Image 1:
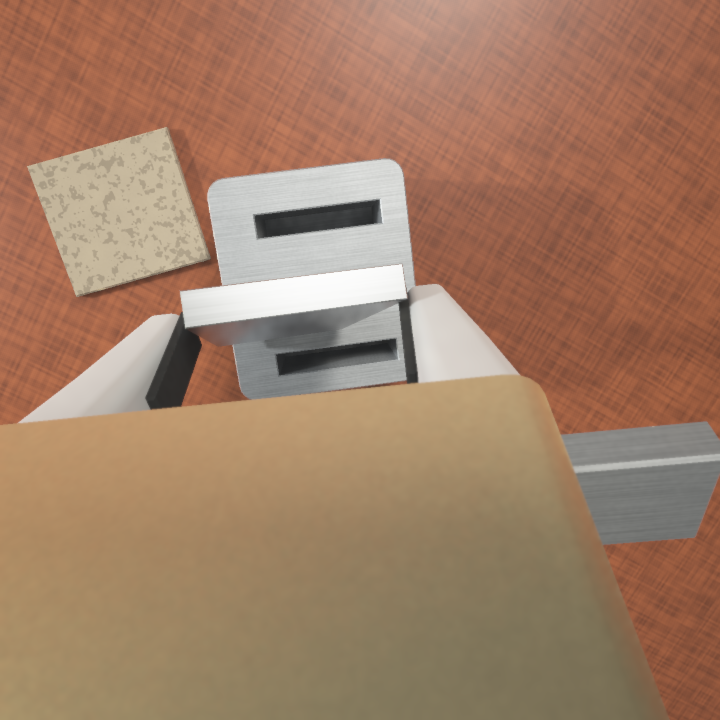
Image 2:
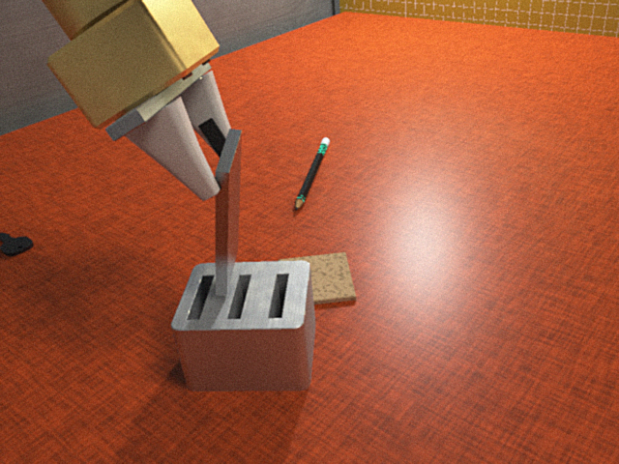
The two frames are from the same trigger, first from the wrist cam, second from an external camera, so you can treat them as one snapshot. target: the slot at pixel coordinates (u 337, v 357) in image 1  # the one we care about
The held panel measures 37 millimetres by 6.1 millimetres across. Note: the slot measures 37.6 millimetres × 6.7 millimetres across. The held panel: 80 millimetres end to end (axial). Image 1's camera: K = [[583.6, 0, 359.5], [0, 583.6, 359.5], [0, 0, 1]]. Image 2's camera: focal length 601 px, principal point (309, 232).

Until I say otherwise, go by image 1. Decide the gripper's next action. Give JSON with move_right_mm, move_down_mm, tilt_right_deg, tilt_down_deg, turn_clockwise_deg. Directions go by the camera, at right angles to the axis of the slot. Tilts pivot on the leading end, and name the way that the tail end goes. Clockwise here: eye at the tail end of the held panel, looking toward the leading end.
{"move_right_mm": 17.5, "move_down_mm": 9.9, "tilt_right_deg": -7, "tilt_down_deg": 12, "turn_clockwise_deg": 0}
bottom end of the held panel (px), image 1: (279, 327)
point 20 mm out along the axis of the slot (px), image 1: (339, 370)
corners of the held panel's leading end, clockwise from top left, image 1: (214, 326), (338, 309), (341, 329), (218, 346)
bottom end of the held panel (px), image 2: (227, 271)
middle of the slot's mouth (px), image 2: (200, 296)
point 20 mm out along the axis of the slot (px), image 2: (194, 265)
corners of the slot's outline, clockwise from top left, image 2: (202, 275), (214, 275), (199, 319), (186, 319)
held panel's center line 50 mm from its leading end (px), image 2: (228, 200)
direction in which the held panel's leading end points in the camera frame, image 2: [-0.10, 0.76, 0.65]
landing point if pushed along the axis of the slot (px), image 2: (228, 277)
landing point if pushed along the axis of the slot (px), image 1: (280, 326)
